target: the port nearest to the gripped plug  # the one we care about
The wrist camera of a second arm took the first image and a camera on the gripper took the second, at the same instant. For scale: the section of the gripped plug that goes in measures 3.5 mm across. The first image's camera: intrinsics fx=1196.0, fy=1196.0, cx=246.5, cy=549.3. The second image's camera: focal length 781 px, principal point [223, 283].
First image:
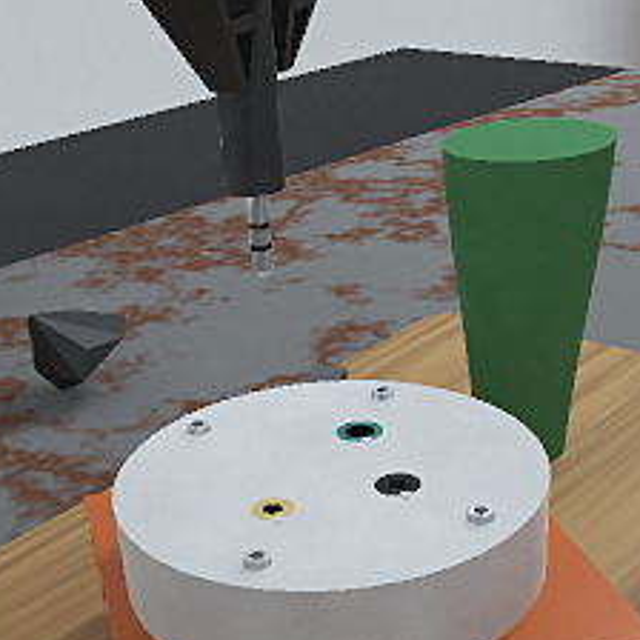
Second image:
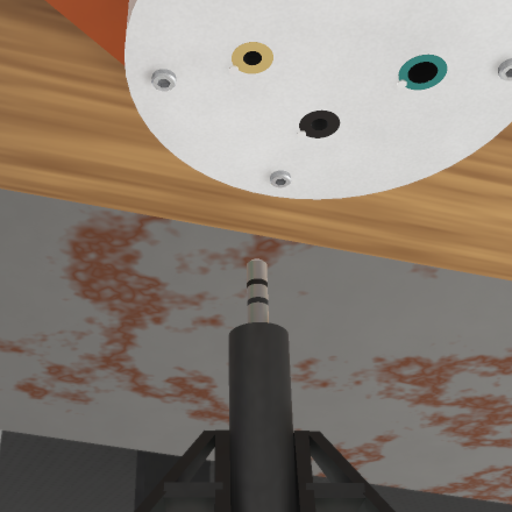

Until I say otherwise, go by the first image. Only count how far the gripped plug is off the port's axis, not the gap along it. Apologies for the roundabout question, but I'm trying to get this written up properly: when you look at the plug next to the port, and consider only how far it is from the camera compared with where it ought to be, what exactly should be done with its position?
Move it farther from the camera
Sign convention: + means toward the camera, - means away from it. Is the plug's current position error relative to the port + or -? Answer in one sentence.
The error is +.
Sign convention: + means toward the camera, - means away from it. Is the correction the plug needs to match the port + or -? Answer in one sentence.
The correction is -.
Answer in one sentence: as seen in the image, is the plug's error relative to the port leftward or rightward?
Its error is rightward.
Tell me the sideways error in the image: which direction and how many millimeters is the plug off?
Right, 2.4 mm
